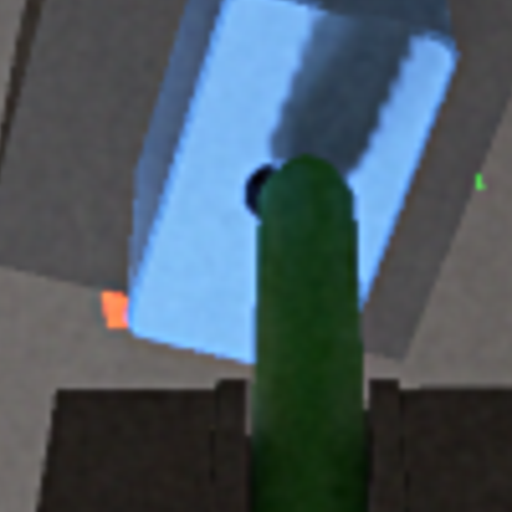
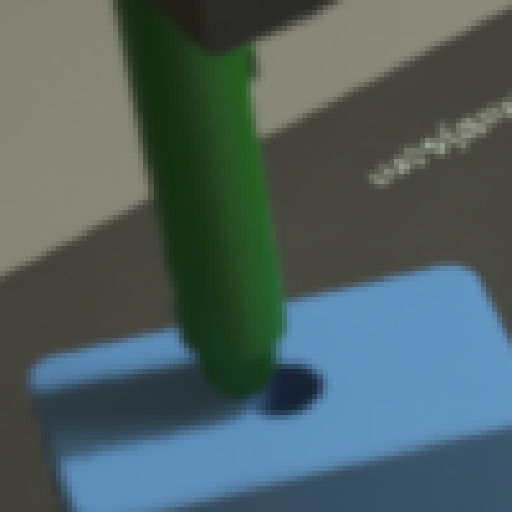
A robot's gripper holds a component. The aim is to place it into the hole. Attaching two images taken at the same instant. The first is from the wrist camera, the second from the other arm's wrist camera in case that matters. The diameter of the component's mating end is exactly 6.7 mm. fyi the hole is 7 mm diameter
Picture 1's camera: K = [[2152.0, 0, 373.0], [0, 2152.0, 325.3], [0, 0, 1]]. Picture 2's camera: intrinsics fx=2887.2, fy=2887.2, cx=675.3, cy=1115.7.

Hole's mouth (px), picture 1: [282, 194]
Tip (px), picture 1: [306, 174]
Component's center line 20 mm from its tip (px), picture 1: [307, 290]
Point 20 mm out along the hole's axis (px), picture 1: [286, 313]
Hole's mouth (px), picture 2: [280, 388]
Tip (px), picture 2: [242, 382]
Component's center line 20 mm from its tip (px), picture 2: [206, 180]
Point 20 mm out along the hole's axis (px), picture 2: [246, 182]
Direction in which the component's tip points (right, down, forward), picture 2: [0.02, 0.58, 0.82]
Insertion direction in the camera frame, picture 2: [0.02, 0.60, 0.80]
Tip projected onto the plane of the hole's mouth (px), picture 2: [243, 384]
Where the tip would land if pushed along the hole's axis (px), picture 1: [306, 173]
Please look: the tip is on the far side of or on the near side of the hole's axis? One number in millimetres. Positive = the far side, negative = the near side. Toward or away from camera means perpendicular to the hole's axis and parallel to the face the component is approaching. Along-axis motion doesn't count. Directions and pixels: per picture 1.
-2
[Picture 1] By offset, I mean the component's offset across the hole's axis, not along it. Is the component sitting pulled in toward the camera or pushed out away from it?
Pulled in toward the camera, 2 mm.
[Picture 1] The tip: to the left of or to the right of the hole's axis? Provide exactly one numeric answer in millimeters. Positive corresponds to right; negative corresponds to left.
+2
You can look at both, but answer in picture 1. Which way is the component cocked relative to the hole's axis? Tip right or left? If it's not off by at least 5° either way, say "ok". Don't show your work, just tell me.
ok
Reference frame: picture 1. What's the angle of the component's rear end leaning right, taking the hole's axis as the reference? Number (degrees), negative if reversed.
-1
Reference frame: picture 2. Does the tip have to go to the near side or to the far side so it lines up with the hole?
Near side
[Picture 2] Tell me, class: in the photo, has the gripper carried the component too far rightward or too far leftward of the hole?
It has carried it too far leftward.
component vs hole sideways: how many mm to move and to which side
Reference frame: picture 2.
3 mm, right
